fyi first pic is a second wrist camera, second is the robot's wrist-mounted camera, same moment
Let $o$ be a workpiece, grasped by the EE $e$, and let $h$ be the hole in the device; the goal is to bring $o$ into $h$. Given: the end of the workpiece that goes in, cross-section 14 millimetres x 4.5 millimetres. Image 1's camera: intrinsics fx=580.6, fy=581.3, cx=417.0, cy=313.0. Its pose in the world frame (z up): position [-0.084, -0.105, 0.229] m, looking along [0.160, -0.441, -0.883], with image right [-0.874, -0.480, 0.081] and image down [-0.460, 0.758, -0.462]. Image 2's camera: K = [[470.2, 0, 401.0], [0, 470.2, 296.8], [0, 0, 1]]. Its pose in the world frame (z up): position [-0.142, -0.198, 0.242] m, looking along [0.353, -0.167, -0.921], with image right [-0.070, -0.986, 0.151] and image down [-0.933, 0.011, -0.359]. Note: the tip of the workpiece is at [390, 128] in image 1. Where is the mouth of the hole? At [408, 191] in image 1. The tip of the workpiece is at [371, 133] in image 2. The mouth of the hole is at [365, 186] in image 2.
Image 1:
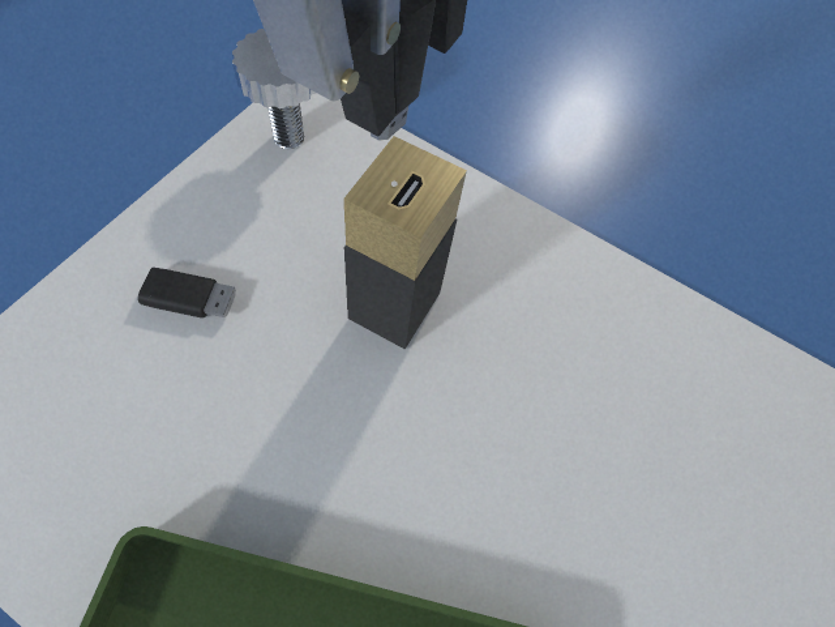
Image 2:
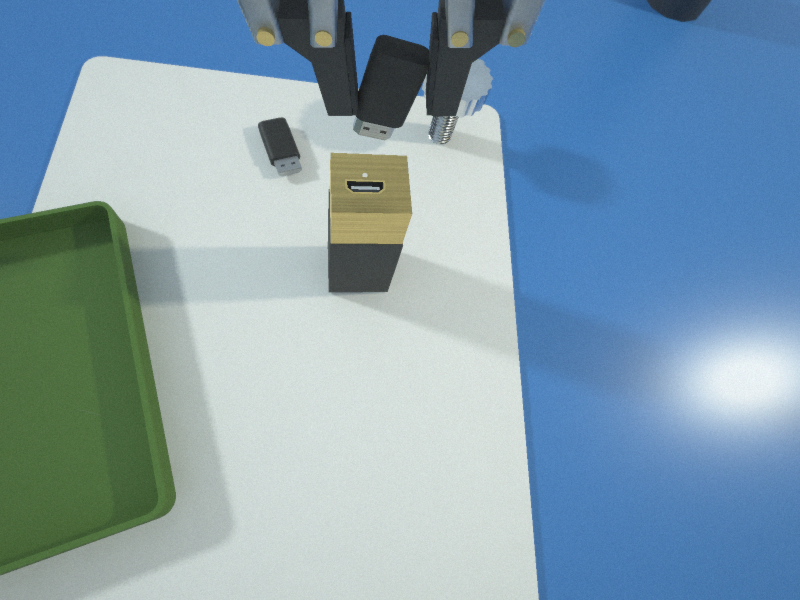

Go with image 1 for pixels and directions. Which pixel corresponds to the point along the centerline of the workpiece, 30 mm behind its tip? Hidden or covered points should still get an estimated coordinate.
[405, 27]

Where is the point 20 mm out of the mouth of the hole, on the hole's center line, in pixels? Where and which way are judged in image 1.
[413, 146]

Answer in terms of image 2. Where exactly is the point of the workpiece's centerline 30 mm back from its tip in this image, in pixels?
[397, 68]

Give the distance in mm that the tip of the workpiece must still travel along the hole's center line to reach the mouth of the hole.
21 mm

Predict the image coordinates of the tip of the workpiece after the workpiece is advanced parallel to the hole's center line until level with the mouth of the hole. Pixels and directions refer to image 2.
[366, 169]

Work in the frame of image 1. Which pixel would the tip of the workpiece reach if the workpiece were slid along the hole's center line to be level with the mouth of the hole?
[387, 178]

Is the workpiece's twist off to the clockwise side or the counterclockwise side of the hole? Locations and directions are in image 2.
clockwise

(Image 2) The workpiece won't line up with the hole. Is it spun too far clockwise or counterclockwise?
It's spun 3° too far clockwise.

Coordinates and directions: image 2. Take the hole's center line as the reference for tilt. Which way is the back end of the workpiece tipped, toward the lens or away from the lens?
Away from the lens

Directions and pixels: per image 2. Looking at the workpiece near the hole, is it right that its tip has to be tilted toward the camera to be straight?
No

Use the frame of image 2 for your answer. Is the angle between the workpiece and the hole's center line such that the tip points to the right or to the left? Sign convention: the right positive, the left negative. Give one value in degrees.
-10

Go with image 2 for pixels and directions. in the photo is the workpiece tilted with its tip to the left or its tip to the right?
left

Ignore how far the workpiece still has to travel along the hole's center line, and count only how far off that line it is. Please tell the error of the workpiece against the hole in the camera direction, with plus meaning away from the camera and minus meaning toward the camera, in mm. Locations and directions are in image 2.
+8 mm

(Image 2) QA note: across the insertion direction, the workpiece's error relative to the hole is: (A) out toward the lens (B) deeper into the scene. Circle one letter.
B

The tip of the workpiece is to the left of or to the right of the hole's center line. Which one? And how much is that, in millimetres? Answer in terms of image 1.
left, 7 mm

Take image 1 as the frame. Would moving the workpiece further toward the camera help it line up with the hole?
Yes

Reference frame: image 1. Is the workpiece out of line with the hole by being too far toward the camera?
No
